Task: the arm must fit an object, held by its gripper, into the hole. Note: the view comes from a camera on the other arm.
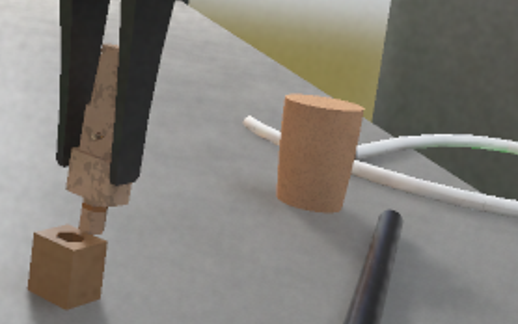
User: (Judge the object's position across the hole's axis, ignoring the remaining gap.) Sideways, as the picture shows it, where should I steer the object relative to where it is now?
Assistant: Further left
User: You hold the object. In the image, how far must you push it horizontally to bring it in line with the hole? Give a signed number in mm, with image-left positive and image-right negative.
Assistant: +4.5 mm
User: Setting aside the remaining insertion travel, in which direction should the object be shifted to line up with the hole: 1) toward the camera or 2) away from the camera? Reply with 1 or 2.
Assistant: 1
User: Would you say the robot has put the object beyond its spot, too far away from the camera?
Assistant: Yes
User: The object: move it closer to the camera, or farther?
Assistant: Closer
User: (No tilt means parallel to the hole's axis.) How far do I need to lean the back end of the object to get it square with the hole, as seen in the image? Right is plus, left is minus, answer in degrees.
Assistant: -2.1°
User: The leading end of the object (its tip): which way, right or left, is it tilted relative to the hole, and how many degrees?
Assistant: Left, 2.1°
